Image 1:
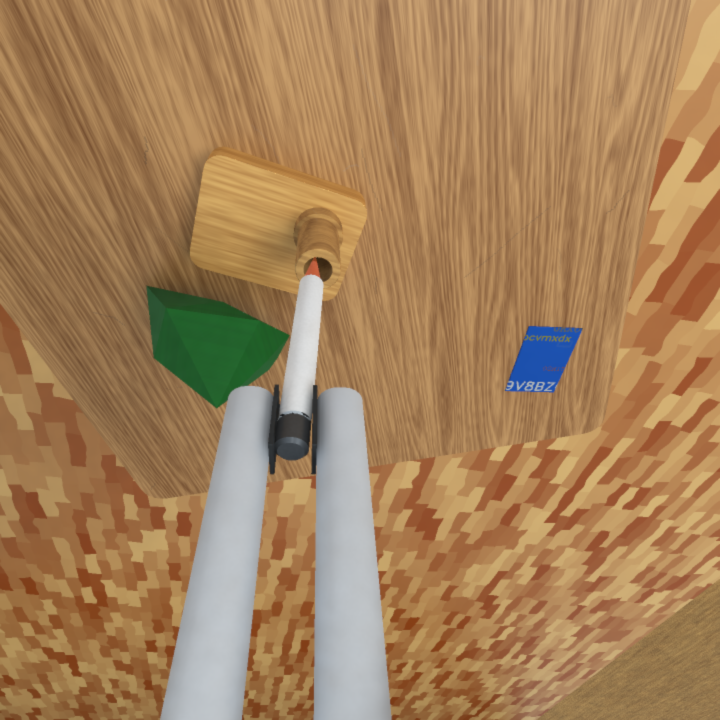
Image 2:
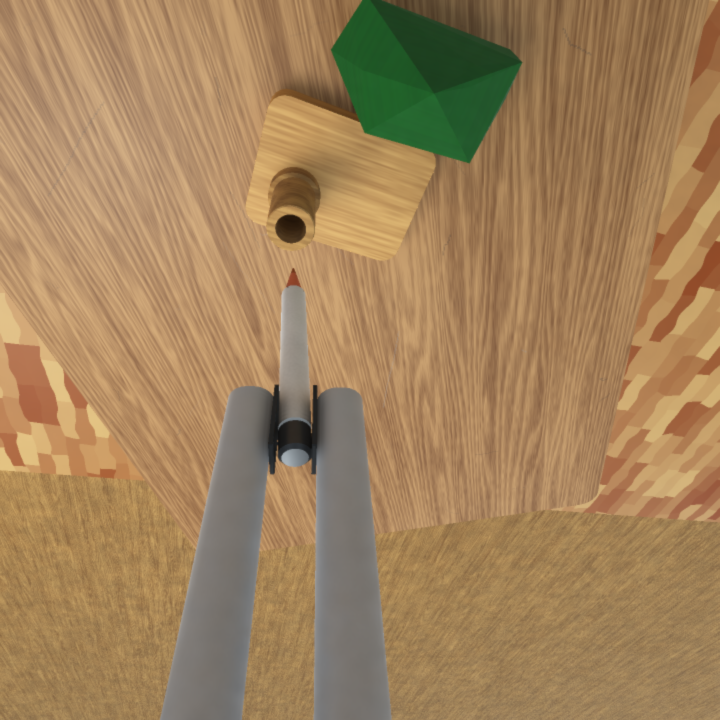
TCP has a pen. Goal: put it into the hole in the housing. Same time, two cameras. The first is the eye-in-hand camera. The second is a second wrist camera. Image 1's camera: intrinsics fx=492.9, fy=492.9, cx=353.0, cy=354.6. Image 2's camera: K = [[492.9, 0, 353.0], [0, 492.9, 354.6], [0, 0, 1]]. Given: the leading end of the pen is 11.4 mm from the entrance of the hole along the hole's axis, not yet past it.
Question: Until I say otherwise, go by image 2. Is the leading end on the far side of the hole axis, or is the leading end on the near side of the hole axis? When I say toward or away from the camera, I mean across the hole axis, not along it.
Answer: far side
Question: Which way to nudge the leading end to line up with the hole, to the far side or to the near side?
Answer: near side
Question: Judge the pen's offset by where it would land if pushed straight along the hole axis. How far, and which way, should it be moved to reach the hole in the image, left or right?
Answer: 2.7 mm left
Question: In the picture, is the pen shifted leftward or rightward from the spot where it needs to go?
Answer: It's shifted rightward.
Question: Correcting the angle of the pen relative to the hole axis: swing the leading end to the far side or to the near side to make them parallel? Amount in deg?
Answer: 1° to the near side
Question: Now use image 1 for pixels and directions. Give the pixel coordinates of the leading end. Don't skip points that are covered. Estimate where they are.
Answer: (314, 257)
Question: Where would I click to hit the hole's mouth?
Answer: (318, 270)
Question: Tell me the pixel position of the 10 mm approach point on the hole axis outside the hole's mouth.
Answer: (317, 282)
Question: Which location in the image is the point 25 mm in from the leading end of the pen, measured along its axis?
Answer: (310, 291)
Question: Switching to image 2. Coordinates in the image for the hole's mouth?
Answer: (290, 229)
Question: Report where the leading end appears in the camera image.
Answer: (293, 269)
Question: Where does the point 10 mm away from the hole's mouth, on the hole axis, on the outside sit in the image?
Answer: (289, 240)
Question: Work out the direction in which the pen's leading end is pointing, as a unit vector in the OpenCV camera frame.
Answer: [-0.10, -0.62, 0.78]
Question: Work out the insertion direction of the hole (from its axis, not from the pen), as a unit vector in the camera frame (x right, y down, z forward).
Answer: [-0.05, -0.63, 0.78]
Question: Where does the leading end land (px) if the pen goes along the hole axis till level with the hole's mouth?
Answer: (294, 255)
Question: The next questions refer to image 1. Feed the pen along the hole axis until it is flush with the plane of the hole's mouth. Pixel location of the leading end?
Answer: (315, 244)
